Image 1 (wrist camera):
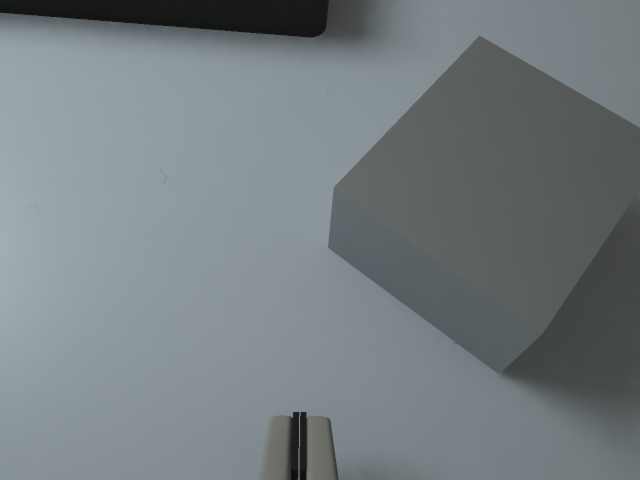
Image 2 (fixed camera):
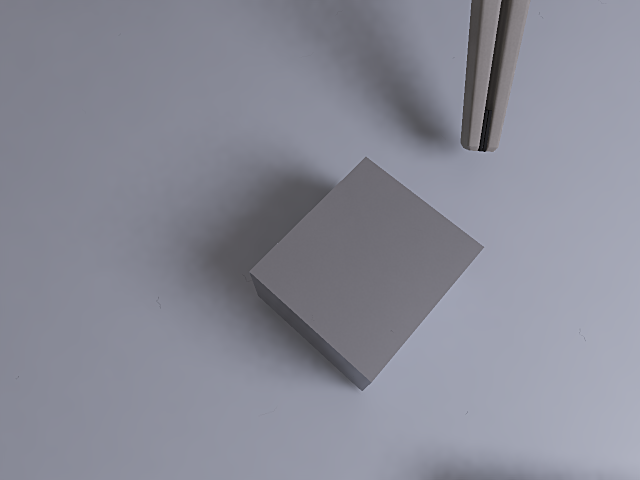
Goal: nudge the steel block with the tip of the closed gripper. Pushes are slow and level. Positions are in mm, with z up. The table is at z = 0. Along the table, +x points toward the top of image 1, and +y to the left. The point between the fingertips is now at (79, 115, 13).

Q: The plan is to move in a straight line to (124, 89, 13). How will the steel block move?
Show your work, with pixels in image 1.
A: The push goes from (299, 435) to (409, 236).
In image 1, it goes mostly up.
The center of mass is at (488, 199). Projected to the push's height, it's at (486, 203).
The push's line passes left of the center of mass.
Pushing up, left of the center of mass, turns it clockwise.
Answer: It slides, and turns clockwise by about 5° (seen from above).
